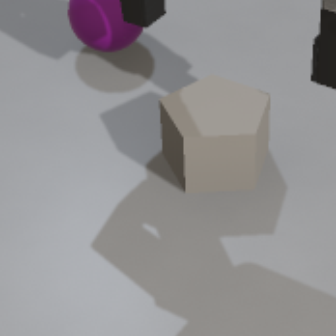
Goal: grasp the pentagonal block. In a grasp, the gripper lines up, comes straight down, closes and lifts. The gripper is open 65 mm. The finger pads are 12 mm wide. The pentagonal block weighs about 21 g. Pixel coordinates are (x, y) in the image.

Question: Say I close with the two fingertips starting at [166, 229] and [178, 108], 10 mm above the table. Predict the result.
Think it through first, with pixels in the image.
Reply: Way in: clear.
The fingers overlap it by 14 mm from their tips.
They only catch its edge, so the first finger pushes it aside.
Answer: A finger catches its edge, and pushes it aside.
